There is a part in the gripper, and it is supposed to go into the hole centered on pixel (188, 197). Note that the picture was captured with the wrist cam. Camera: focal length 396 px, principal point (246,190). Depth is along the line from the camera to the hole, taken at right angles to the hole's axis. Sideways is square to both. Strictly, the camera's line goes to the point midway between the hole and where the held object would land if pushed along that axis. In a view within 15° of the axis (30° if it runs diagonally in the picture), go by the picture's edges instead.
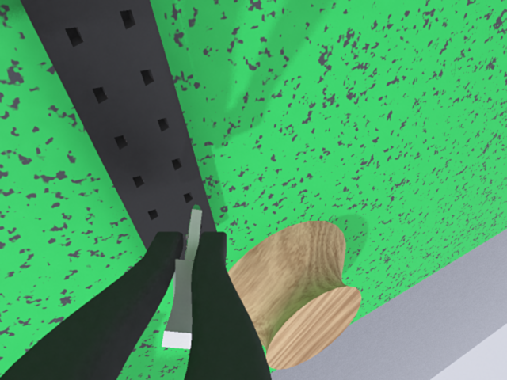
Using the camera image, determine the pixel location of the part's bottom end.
(196,206)
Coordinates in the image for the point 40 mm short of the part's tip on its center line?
(182,323)
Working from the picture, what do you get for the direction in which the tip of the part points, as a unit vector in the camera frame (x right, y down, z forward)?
[0.00, -0.71, 0.71]
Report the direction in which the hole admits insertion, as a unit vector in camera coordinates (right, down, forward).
[-0.49, -0.55, 0.67]
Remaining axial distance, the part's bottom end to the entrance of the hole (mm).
12 mm
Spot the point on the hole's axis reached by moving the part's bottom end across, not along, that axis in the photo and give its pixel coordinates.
(201,216)
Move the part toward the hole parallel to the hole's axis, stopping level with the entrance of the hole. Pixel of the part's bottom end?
(183,187)
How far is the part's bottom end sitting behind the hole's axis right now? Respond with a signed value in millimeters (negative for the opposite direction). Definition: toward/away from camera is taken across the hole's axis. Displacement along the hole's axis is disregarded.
-5
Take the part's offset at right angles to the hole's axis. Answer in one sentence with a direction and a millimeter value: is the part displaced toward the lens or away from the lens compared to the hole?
It is displaced 5 mm toward the lens.
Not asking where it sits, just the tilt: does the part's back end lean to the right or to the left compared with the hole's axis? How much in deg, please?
left, 29°
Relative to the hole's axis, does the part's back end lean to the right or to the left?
left
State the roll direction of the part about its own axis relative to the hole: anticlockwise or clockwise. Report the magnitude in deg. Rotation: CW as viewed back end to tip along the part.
Hard to tell from this view: somewhere between 29° clockwise and 1° clockwise. A closer look or another angle would help.
